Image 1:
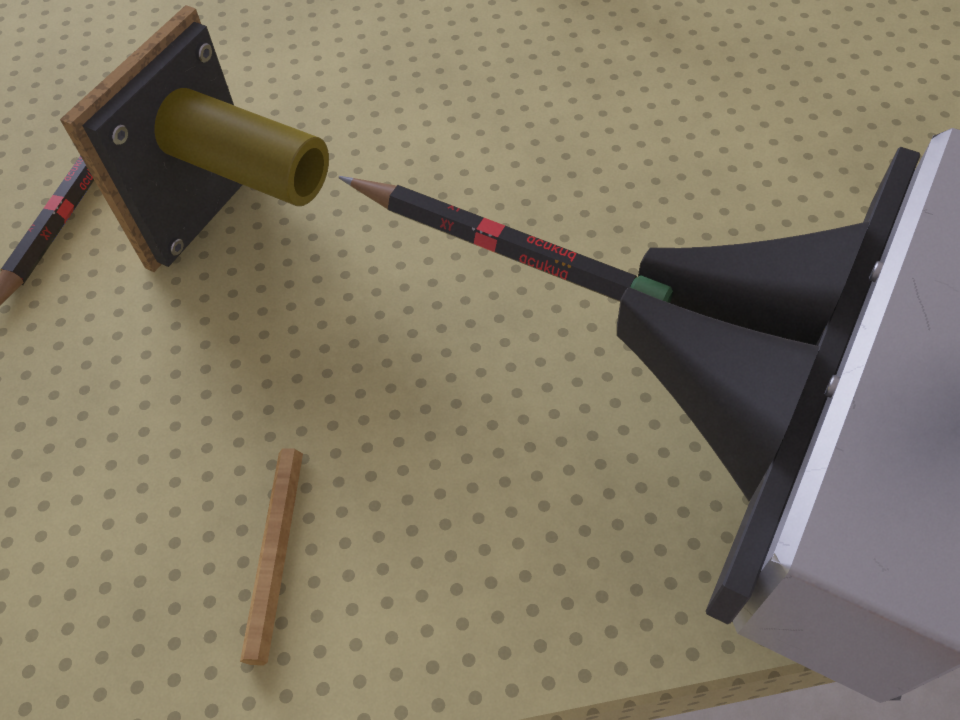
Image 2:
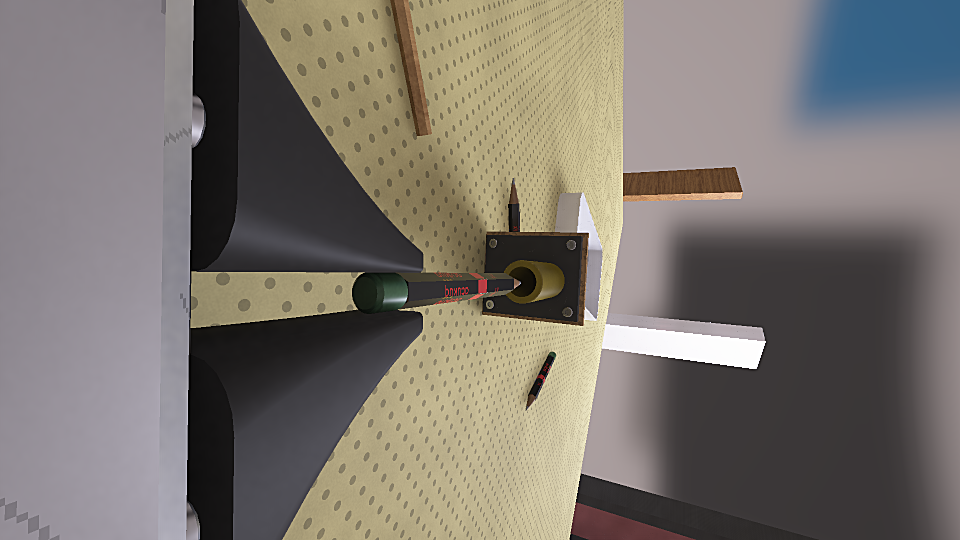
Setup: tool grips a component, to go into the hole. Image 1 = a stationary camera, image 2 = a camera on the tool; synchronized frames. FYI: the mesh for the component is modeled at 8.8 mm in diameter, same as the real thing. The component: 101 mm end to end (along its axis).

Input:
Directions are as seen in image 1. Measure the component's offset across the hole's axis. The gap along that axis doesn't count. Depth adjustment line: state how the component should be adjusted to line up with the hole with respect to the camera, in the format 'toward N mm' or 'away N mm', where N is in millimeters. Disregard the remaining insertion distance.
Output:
away 2.6 mm
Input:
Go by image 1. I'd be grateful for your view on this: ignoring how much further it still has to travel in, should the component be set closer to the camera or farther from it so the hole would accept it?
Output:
farther
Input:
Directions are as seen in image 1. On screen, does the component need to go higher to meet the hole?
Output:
No
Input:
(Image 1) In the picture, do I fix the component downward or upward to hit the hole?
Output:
Fix it downward in the picture.
